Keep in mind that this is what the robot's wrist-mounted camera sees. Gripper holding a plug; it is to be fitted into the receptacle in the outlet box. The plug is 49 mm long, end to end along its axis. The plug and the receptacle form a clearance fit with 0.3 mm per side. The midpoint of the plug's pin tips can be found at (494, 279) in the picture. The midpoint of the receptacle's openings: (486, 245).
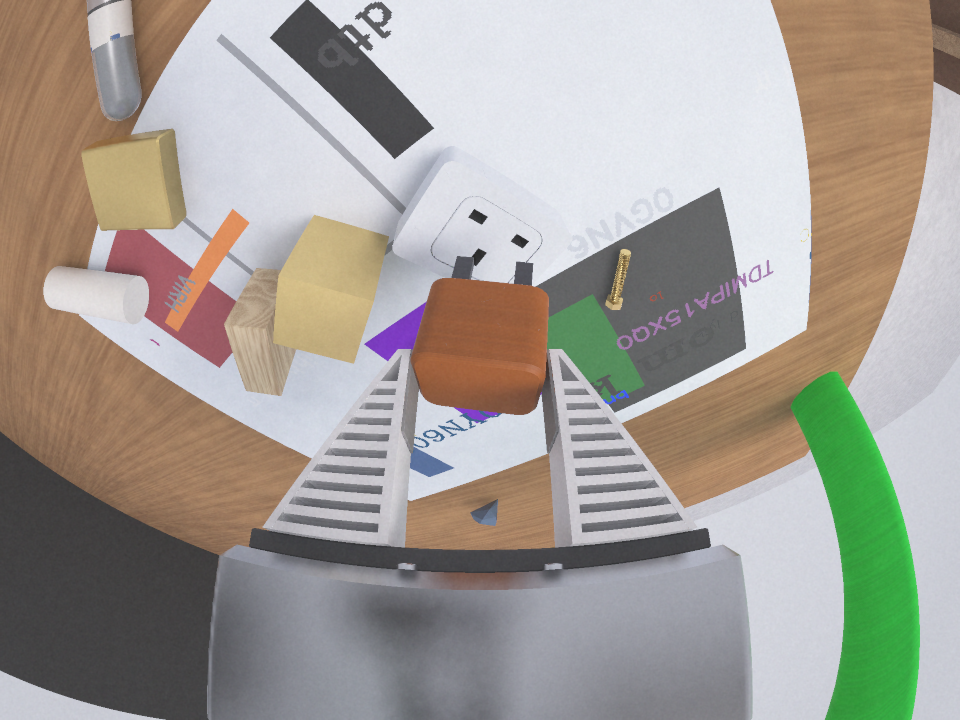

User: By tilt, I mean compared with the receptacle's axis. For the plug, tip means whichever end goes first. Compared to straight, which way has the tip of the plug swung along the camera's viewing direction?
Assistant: Toward the camera

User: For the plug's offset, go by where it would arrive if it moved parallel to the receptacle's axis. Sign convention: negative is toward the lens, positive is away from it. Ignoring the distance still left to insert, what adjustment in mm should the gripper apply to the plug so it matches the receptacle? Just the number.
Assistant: -2

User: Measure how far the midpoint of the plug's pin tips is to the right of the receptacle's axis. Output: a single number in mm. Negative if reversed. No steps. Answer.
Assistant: 1

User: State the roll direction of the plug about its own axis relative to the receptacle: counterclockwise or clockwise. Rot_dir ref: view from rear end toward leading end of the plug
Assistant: counterclockwise

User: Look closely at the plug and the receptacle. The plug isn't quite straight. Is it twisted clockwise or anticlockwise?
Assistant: anticlockwise

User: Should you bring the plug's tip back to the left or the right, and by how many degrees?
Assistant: The left, 13°

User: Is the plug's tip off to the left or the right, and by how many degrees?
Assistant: The right, 13°

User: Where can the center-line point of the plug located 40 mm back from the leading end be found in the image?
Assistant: (480, 367)

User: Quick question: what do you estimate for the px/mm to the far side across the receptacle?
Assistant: 1.9

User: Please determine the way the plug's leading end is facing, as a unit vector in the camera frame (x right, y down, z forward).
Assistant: [0.14, -0.84, 0.52]

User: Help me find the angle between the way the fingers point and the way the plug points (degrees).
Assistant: 9°

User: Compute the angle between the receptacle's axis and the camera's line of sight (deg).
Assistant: 31°

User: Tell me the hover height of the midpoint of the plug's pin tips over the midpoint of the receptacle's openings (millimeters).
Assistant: 23 mm

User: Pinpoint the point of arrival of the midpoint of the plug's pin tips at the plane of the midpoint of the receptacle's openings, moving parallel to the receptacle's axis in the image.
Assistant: (489, 248)

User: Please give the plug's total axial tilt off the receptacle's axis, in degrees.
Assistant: 15°
